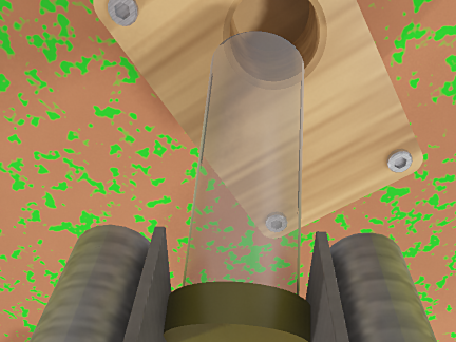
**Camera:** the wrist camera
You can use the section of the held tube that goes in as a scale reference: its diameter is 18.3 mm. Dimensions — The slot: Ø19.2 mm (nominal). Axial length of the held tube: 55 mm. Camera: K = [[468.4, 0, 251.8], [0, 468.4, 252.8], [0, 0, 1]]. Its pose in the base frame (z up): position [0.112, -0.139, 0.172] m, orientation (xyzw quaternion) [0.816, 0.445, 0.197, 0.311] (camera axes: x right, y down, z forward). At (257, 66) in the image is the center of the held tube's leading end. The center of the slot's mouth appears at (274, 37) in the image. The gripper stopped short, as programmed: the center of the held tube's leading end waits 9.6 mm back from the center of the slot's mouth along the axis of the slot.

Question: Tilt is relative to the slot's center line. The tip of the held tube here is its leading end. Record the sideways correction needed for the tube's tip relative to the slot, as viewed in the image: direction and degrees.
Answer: Left, 6°
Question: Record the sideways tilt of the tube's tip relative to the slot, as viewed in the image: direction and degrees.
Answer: Right, 6°
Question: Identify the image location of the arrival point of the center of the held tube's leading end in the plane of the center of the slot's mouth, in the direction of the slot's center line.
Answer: (257, 51)
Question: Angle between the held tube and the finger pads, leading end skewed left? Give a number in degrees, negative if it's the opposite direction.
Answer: -3
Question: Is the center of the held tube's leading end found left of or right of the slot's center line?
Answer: left
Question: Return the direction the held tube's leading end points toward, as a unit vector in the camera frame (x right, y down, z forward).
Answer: [0.06, -0.91, 0.41]
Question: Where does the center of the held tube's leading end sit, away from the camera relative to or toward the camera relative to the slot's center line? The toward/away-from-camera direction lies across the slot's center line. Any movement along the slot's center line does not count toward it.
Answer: away
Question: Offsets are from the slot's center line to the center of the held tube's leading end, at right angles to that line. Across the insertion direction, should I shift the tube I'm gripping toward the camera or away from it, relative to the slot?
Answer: I should shift it toward the camera.
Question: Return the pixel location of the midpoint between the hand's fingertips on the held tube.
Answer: (239, 276)
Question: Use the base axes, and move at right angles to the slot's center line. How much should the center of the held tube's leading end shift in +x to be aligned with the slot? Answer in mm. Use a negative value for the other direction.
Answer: -0.5
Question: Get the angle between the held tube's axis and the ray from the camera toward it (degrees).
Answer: 44
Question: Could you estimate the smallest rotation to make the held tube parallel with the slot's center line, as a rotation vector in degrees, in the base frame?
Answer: [-17, -21, -1]
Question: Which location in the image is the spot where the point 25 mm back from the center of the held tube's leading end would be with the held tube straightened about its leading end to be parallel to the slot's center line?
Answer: (259, 117)
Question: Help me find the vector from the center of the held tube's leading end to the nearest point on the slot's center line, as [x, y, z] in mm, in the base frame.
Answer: [-0.5, 4.6, 0.0]
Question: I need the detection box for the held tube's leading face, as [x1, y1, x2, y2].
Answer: [216, 31, 299, 95]
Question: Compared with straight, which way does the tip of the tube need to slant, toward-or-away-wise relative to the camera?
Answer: Away from the camera
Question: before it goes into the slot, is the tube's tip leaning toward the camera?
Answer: yes
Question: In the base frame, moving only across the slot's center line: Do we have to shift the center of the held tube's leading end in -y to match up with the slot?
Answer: no
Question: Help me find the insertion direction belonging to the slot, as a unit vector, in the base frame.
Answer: [0.08, 0.00, -1.00]
